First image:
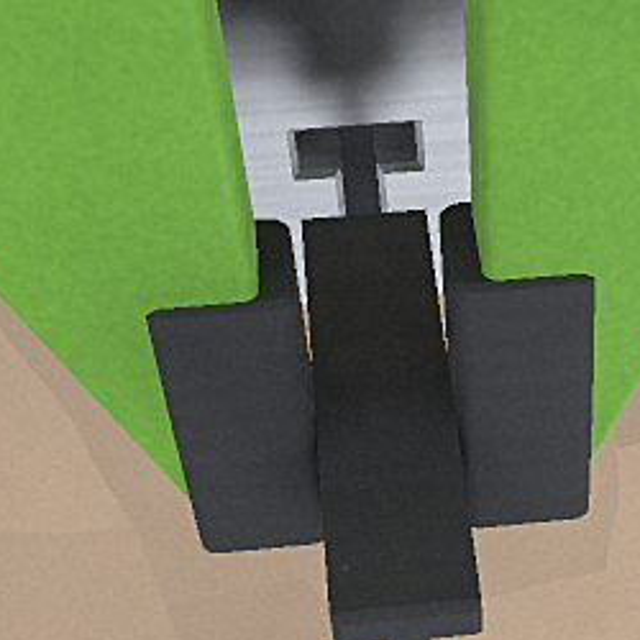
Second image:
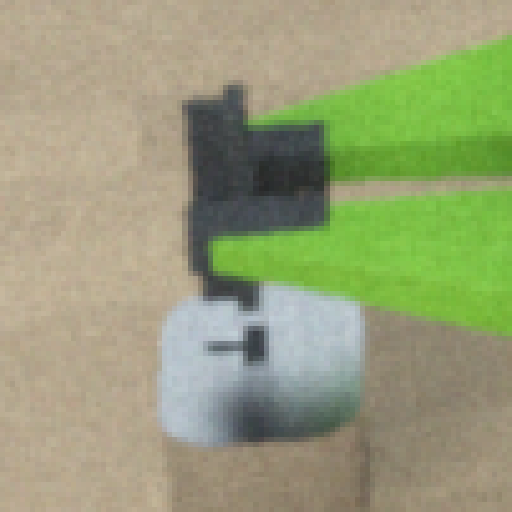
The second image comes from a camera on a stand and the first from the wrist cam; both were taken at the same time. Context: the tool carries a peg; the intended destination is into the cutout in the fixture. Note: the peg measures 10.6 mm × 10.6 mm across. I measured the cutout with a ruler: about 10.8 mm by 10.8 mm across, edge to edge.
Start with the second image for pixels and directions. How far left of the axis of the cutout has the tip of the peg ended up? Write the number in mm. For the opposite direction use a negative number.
0
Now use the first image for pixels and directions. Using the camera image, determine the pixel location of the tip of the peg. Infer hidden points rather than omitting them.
[368, 260]
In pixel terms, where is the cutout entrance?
[360, 183]
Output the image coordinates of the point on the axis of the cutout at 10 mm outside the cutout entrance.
[368, 253]
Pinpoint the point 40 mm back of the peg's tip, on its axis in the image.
[406, 610]
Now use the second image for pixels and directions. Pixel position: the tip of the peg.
[231, 298]
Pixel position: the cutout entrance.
[235, 344]
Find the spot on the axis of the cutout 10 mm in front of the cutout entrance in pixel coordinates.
[231, 302]
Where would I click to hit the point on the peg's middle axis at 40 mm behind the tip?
[215, 121]
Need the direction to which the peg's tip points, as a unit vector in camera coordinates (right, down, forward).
[0.00, 0.86, 0.50]
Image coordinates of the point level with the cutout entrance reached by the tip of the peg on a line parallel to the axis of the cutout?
[235, 344]
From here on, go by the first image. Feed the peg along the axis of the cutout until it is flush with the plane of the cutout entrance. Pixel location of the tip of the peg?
[360, 183]
